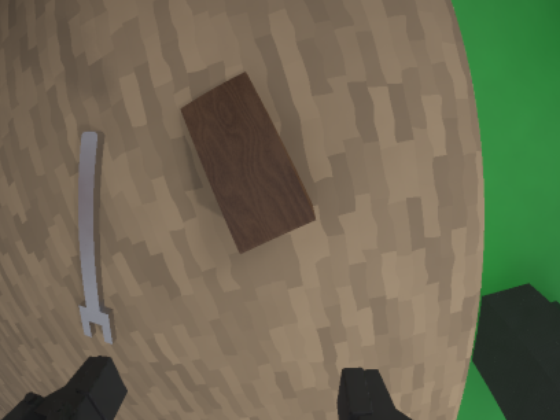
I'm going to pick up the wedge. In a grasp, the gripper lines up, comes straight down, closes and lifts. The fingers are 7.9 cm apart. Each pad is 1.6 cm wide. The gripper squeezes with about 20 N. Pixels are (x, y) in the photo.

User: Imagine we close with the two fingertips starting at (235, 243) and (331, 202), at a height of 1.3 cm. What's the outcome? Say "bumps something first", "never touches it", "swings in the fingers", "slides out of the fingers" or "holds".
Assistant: holds
